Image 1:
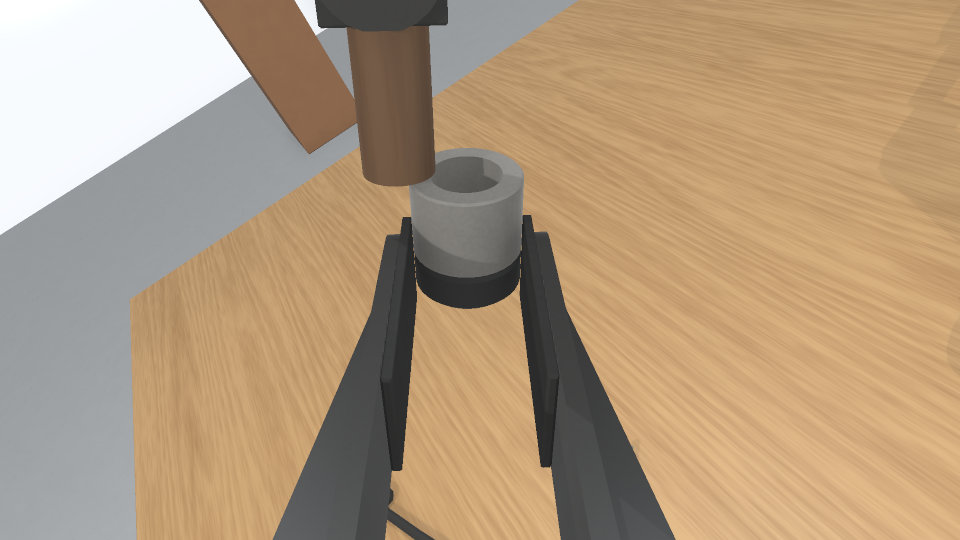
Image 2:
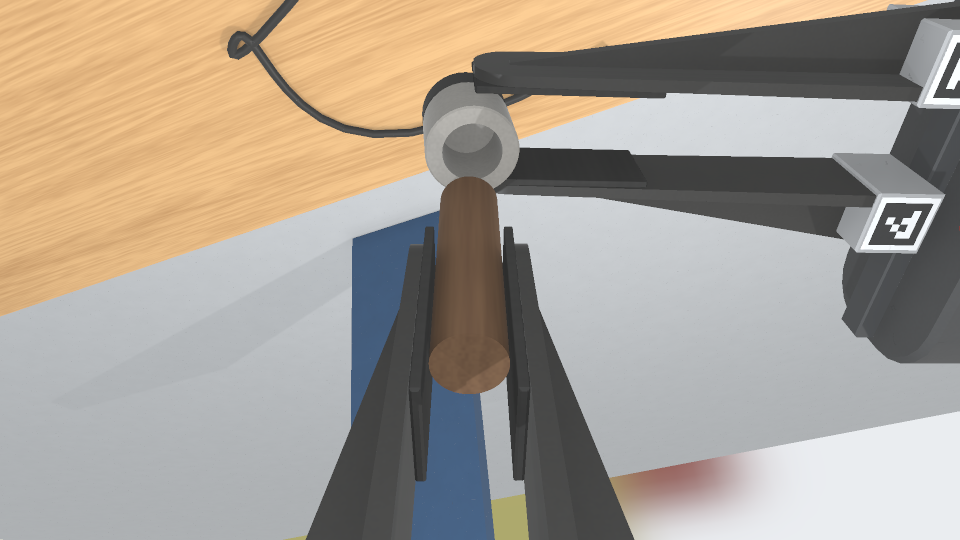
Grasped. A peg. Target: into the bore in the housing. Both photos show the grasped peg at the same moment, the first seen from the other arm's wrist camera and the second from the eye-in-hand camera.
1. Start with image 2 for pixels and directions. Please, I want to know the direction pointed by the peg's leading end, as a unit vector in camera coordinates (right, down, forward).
[-0.01, -0.56, 0.83]

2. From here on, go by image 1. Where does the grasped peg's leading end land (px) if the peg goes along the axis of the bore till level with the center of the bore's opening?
(399, 173)

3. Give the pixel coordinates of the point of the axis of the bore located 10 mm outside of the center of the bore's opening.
(465, 121)

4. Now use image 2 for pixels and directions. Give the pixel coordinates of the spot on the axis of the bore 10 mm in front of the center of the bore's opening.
(476, 172)

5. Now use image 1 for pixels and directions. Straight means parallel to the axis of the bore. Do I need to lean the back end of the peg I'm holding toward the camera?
Yes.

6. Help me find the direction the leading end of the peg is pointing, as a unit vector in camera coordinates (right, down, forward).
[0.01, 0.84, 0.54]

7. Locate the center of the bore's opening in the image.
(466, 173)

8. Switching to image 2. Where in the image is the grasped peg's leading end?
(468, 202)

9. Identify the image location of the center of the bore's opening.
(472, 152)

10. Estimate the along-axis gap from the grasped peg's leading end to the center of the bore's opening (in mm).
0.6 mm

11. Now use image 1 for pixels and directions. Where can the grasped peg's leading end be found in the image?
(399, 170)

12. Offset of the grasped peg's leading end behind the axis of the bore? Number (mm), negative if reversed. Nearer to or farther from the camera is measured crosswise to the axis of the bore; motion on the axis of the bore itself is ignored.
1.0

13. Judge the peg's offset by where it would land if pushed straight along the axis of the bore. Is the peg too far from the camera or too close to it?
Too far from the camera, by 1.0 mm.

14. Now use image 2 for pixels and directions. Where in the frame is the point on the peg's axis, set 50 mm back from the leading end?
(469, 349)

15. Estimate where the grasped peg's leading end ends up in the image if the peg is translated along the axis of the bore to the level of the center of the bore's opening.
(468, 200)

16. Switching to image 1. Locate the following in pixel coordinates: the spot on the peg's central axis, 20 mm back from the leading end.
(390, 56)

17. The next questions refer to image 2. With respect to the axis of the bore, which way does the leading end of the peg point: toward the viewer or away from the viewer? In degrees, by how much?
Away, 1°

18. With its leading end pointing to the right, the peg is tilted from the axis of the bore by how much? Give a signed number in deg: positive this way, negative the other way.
5
